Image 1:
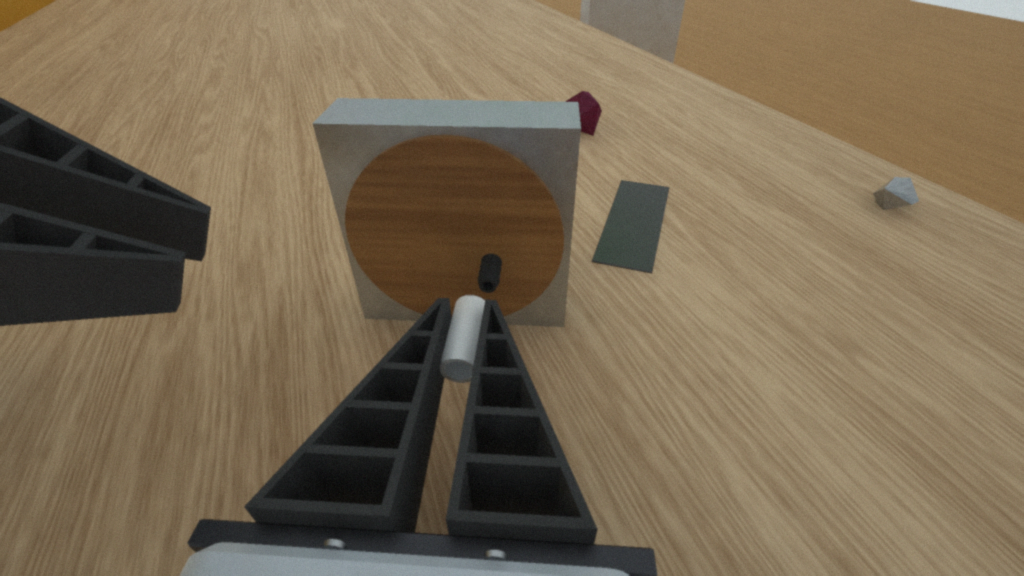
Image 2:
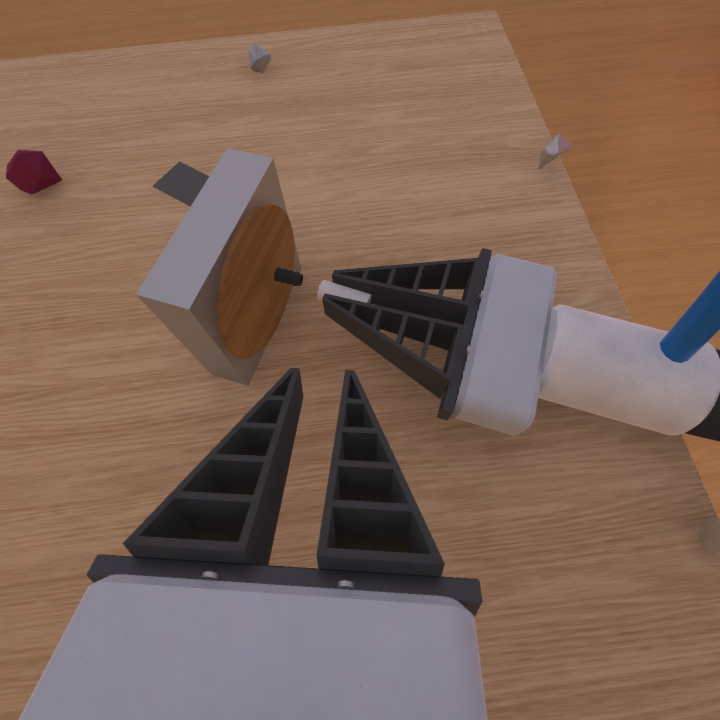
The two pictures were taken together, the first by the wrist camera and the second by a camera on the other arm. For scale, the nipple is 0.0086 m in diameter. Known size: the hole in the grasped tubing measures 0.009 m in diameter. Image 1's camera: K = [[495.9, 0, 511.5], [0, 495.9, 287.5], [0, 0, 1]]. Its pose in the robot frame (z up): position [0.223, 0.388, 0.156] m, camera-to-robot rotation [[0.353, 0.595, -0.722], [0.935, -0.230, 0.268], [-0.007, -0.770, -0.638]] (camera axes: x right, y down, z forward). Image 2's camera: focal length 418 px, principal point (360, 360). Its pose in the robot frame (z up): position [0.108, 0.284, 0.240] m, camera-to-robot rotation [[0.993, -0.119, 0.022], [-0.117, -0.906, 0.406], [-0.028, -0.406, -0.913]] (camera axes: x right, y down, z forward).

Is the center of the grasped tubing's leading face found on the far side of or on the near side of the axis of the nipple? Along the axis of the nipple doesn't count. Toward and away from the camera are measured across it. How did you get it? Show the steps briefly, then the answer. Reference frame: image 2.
Image 2: leading end at (320, 289), nipple at (301, 280)
Image 1: leading end at (472, 307), nipple at (487, 286)
Let g be the gap along the axis, d the offset away from image 2's camera, and s the offset downward in image 2
s ≈ 2.6 mm
In image 2 it looks 12.0 mm out along the axis: 0.95 g + 0.32 d = 12.0
In image 1 it looks -4.2 mm across the axis (right is positive): 0.65 d - 0.76 s = -4.2
Solving: g = 13.8 mm, d = -3.4 mm
Answer: near side

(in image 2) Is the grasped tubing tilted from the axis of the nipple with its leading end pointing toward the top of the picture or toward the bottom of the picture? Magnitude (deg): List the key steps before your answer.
Leading end at (320, 289)
10 mm back along its center line: (337, 295)
If it were straight, that would be at (337, 294)
The difference has a component of 0.9 px toward the bottom of the picture
At about 1.77 px/mm, that's 0.9 / 1.77 = 0.5 mm
Its back end leans asin(0.5 / 10) = 3° that way, so its leading end points toward the top of the picture
Answer: 3 degrees up

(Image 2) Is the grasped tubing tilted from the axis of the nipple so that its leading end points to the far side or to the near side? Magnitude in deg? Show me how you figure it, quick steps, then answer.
If it were straight, the grasped tubing would be seen about 74° from end-on
It's seen about 75° from end-on
Its back end leans 75 - 74 = 1° to the far side, so its leading end points to the near side
Answer: 1 degree to the near side

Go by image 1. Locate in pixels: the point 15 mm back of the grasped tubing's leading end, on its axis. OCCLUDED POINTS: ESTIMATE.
(465, 338)

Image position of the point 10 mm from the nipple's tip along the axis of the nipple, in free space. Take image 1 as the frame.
(484, 303)

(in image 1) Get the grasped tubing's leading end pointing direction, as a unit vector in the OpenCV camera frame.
[0.09, -0.67, 0.73]

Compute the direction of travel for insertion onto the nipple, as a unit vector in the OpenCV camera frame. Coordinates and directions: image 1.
[0.07, -0.64, 0.77]

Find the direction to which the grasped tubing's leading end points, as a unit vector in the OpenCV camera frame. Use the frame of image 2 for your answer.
[-0.94, -0.31, 0.11]

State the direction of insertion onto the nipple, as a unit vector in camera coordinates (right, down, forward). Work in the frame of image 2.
[-0.95, -0.27, 0.15]

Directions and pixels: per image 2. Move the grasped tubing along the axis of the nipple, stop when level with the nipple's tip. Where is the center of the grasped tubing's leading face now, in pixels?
(298, 284)

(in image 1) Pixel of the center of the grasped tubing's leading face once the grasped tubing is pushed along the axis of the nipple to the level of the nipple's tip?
(477, 282)
